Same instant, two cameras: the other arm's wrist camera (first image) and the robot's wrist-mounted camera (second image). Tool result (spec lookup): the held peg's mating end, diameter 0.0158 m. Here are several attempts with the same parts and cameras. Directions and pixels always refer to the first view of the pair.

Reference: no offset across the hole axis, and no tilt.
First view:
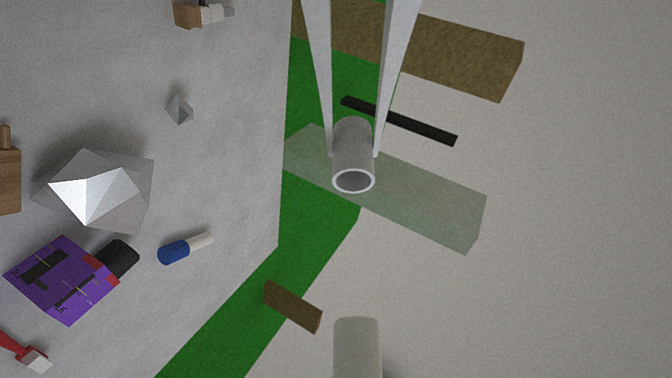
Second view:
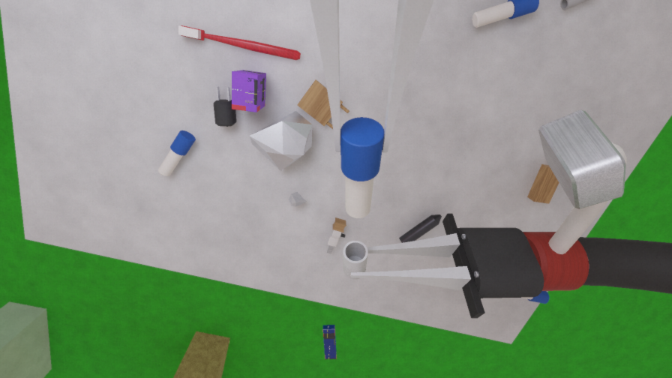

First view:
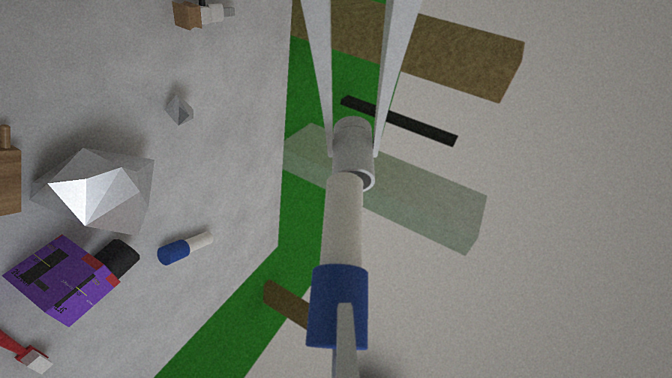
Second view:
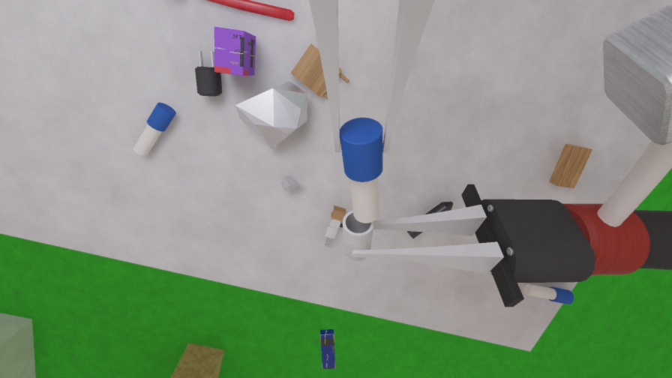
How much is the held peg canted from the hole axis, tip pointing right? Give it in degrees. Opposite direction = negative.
3
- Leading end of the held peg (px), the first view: (345, 180)
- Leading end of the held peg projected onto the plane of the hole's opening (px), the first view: (345, 174)
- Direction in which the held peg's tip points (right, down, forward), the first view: [0.06, -0.87, 0.48]

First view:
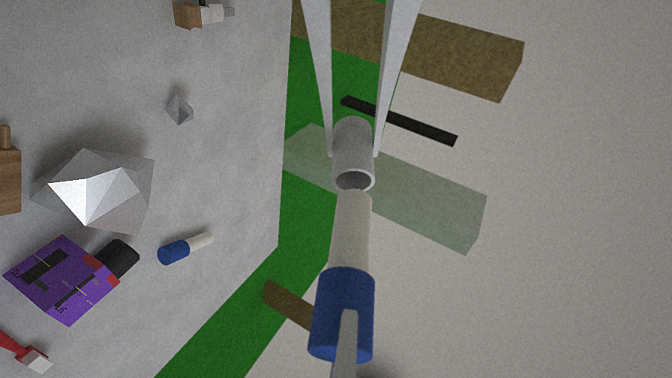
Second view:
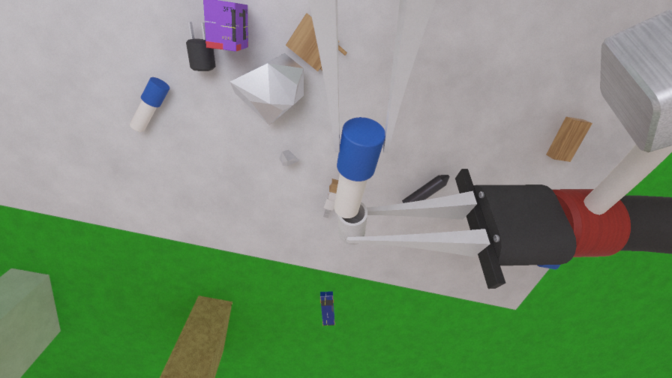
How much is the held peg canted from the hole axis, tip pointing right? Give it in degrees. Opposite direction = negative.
5
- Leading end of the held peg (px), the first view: (354, 198)
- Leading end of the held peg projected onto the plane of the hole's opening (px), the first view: (354, 186)
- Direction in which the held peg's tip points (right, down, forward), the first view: [0.12, -0.74, 0.66]
